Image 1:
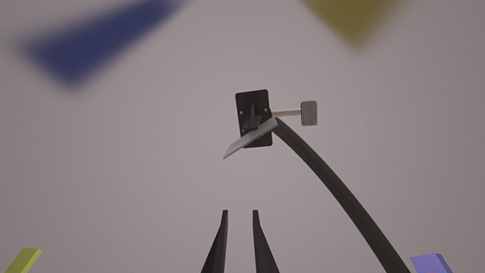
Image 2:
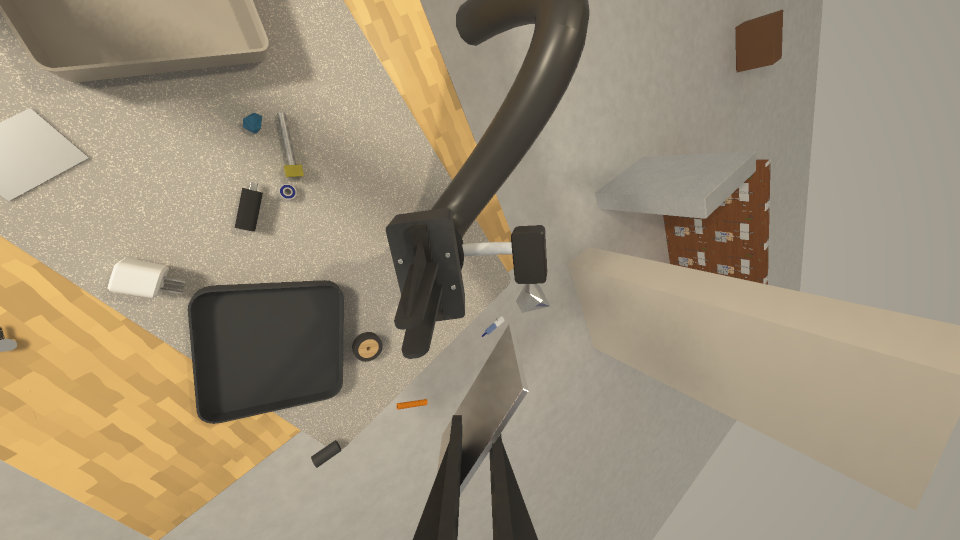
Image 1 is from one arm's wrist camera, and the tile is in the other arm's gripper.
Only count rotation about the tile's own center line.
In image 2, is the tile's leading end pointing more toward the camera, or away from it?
away
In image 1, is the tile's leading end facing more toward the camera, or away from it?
toward
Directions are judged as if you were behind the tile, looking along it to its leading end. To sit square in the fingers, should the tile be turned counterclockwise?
yes
